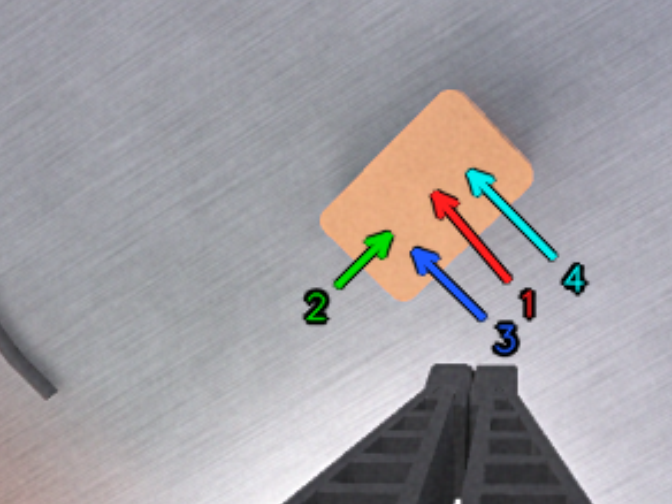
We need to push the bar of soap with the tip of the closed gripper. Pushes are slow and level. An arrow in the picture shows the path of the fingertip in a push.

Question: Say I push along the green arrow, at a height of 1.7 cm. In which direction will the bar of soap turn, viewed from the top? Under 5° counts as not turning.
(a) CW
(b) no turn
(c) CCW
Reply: b
